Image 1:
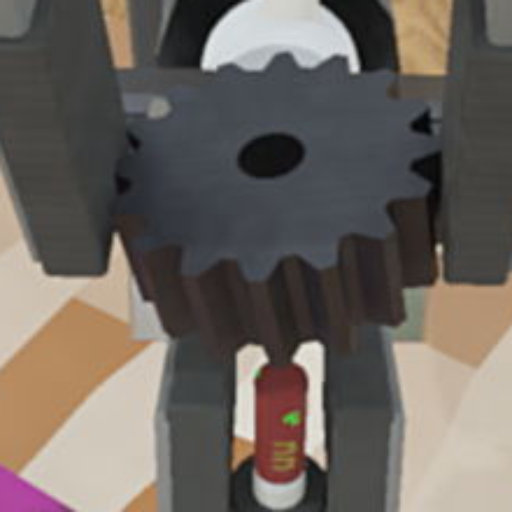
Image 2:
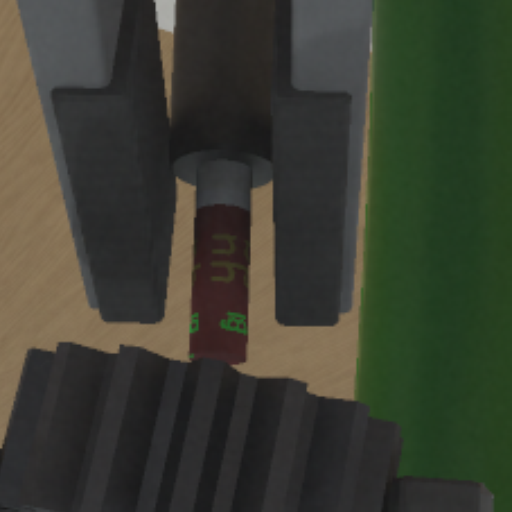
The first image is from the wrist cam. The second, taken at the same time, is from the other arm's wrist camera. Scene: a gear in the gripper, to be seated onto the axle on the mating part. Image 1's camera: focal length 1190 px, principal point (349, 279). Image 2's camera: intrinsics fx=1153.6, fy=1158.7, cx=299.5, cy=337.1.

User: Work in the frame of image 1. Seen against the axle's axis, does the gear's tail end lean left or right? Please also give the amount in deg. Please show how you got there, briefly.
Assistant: Leading end at (291, 244)
10 mm back along its center line: (278, 189)
If it were straight, that would be at (292, 188)
The difference has a component of 14.0 px left
At about 8.05 px/mm, that's 14.0 / 8.05 = 1.7 mm
Its tail end leans asin(1.7 / 10) = 10° that way, so its leading end points right
Answer: Left, 10 degrees

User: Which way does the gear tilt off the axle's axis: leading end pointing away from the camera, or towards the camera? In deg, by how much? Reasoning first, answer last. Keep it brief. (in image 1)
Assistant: Leading end at (291, 244)
10 mm back along its center line: (278, 189)
If it were straight, that would be at (292, 188)
The difference has a component of 0.2 px towards the camera
At about 5.49 px/mm, that's 0.2 / 5.49 = 0.0 mm
Its tail end leans asin(0.0 / 10) = 0° that way
Answer: 0 degrees

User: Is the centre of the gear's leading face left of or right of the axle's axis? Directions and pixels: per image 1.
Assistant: Right

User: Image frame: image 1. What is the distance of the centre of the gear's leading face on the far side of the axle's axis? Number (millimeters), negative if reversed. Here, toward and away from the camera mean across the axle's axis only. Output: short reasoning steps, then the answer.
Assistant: Image 1: leading end at (291, 244), axle at (281, 380)
Image 2: leading end at (215, 401), axle at (217, 358)
Let g be the gap along the axis, d the offset away from image 1's camera, and s the offset to the right in image 1
s ≈ 0.9 mm
In image 1 it looks 17.7 mm out along the axis: 0.61 g + 0.79 d = 17.7
In image 2 it looks 4.6 mm out along the axis: 0.97 g - 0.23 d - 0.01 s = 4.6
Solving: g = 8.5 mm, d = 15.8 mm
Answer: +15.8
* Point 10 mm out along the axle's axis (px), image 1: (282, 329)
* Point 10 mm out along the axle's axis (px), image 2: (214, 440)
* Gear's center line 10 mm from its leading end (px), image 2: (195, 493)
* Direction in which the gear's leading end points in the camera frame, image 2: [0.19, -0.95, 0.25]
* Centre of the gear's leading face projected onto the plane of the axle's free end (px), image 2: (217, 324)
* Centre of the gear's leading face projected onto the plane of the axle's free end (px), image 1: (290, 288)
